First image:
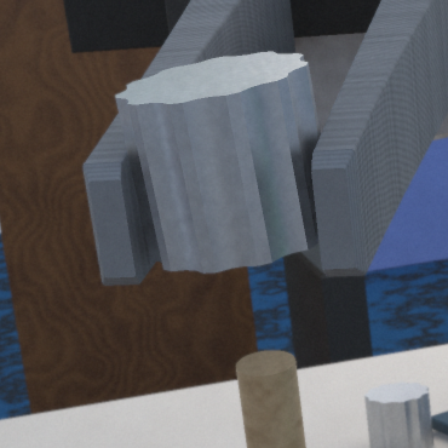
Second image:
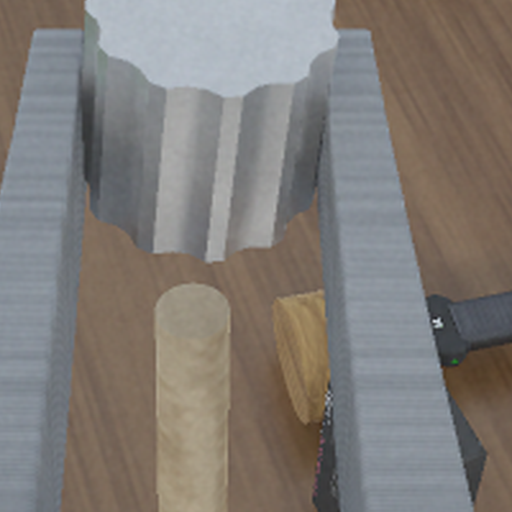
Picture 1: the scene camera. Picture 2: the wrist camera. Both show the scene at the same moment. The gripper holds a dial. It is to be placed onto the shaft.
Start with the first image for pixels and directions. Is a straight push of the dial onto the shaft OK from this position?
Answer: No. Swing the dial's back end 4° to the right and 3° toward the viewer, pivoting on its leading end. Move the dial 0.7 mm to the right and 1.3 mm away from the viewer. Then slide it straight on.
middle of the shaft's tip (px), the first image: x=265, y=362
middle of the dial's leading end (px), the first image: x=243, y=239
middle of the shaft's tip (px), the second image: x=192, y=310
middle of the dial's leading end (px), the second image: x=197, y=172
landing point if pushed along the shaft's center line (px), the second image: x=197, y=300
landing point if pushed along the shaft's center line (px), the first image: x=260, y=368

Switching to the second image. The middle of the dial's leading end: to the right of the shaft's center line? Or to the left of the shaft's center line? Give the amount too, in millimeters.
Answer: right, 0.4 mm

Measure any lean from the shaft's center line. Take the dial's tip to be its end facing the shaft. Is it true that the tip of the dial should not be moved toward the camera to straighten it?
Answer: No

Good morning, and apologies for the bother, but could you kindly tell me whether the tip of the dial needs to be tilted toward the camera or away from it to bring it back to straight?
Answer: Toward
